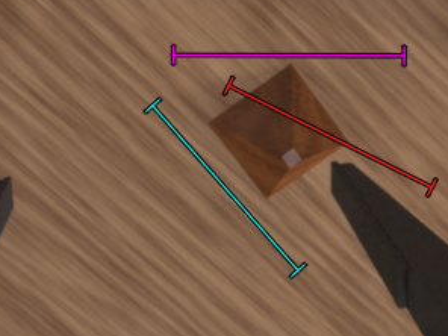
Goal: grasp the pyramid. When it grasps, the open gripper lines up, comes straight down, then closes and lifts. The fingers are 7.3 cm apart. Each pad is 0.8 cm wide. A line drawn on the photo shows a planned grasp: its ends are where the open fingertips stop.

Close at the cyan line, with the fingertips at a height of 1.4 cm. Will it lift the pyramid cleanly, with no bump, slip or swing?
No
